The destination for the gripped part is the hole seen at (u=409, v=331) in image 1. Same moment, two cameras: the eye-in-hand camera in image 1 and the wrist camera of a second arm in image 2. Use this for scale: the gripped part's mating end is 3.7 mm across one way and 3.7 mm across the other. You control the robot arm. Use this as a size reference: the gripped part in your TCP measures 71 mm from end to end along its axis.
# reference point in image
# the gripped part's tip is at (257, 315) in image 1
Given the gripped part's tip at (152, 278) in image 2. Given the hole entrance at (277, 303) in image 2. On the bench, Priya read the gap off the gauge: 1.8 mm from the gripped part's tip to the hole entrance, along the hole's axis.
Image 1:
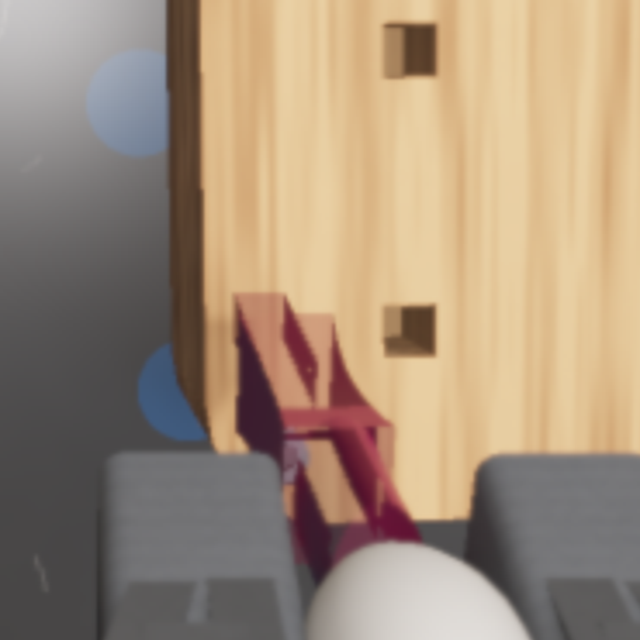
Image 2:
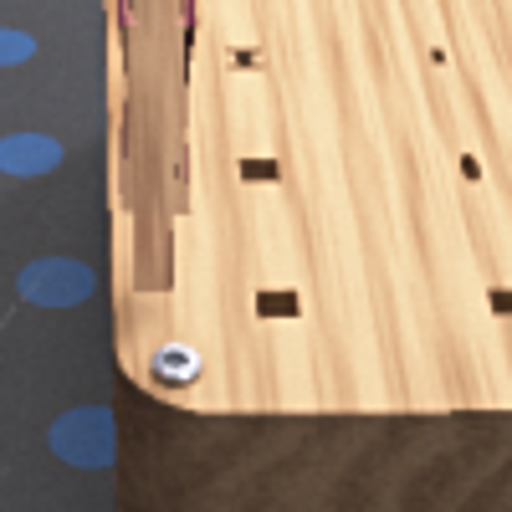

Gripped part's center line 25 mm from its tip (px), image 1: (307, 428)
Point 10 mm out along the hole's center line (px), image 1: (436, 348)
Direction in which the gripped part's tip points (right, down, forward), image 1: [-0.04, -0.34, 0.94]
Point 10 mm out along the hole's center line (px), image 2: (280, 218)
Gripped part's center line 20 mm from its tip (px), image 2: (154, 130)
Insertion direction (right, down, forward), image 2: [0.02, 0.90, 0.43]
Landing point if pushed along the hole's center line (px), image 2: (153, 292)
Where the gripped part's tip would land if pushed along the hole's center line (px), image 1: (255, 312)

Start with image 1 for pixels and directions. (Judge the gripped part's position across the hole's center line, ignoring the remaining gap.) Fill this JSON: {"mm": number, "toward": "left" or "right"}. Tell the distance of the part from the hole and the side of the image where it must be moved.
{"mm": 11.8, "toward": "right"}

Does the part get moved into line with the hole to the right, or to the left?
right

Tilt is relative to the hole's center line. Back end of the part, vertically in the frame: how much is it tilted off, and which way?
10.6°, down

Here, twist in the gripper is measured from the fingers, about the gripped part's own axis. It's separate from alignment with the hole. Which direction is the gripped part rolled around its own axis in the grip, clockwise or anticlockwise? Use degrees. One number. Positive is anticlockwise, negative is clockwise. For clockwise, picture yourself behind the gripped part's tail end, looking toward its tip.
0.0

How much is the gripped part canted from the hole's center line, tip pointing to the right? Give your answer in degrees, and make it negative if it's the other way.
-0.5

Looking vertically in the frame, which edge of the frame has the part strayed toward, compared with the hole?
The top edge

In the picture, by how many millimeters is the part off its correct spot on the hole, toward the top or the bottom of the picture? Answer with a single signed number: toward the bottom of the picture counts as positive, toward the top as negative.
-1.5 mm
